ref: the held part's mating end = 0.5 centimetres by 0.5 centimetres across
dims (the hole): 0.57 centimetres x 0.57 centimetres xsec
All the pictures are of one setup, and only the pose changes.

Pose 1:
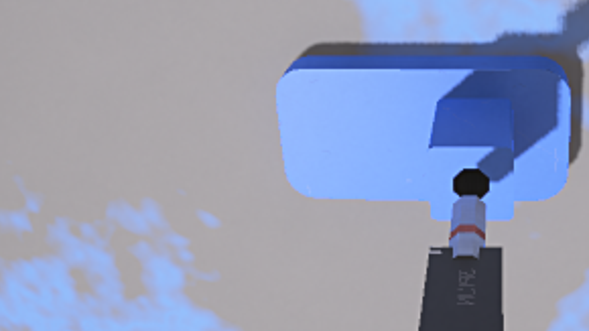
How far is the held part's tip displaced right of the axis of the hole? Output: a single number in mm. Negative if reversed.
0.0
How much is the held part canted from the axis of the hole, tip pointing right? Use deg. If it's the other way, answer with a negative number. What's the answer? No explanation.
0
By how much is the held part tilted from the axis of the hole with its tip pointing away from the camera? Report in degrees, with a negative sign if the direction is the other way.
0

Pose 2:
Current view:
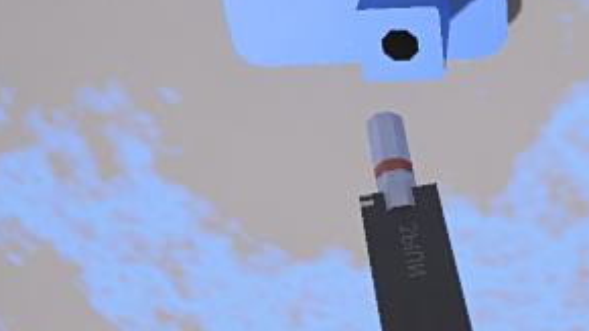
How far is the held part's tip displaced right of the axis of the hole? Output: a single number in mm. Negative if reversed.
0.0
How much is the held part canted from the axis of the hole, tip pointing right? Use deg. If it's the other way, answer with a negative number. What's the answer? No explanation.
-16
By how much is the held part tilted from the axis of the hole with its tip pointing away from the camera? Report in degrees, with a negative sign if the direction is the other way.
-10

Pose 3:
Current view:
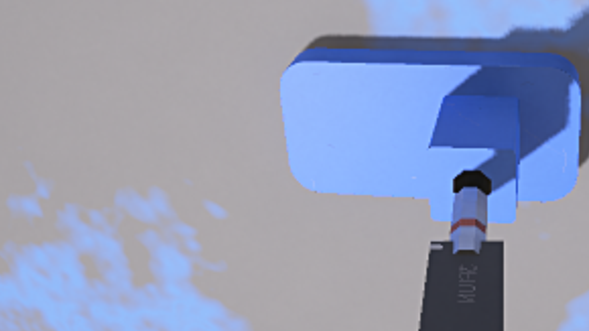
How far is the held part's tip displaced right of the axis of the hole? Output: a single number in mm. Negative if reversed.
0.2
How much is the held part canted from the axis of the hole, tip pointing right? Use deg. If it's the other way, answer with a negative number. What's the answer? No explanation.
-3
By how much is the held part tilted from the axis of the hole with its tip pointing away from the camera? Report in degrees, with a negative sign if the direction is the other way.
0

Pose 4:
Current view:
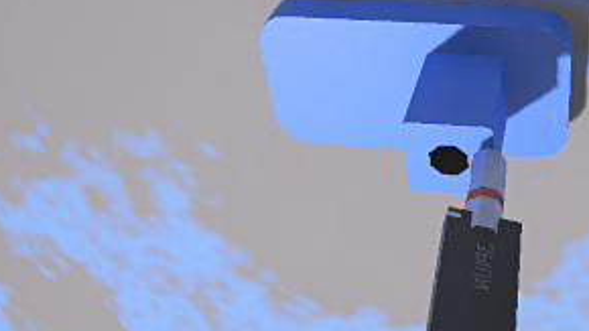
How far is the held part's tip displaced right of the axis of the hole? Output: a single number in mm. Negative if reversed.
5.8
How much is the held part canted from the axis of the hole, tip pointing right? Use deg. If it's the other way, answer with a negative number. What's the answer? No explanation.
-3

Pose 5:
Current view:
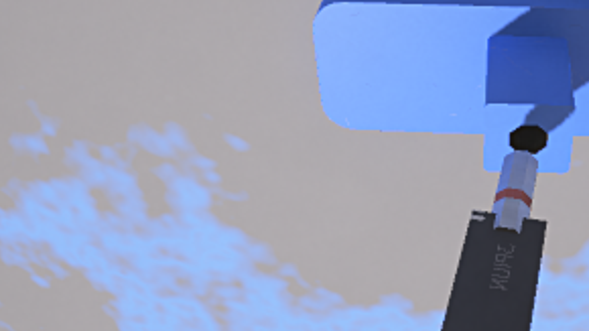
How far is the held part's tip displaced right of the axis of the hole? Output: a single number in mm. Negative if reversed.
-1.2
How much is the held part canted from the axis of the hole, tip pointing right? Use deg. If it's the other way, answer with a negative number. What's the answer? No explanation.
8
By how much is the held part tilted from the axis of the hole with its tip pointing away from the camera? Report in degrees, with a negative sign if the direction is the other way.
1

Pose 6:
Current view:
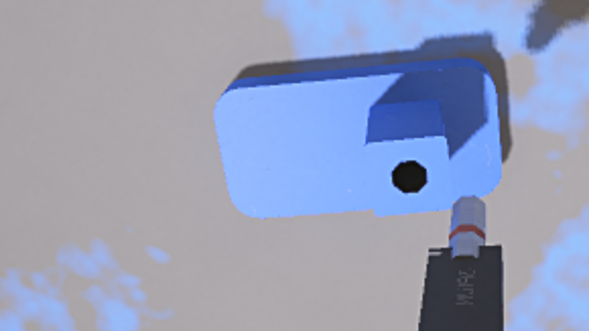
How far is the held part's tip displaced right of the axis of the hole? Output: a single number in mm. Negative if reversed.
8.8
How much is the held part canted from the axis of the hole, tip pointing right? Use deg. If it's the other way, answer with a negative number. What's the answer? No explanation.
7
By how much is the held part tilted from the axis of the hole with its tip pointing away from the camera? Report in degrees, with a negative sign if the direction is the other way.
-5

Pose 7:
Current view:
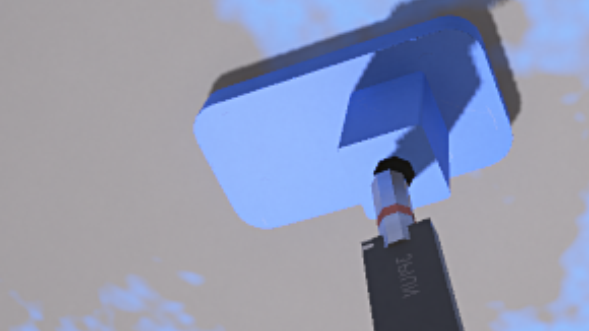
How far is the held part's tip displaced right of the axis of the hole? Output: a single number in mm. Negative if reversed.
-0.7
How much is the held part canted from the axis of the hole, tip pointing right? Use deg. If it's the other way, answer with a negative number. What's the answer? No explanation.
-10
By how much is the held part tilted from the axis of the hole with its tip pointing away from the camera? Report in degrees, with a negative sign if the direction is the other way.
-4
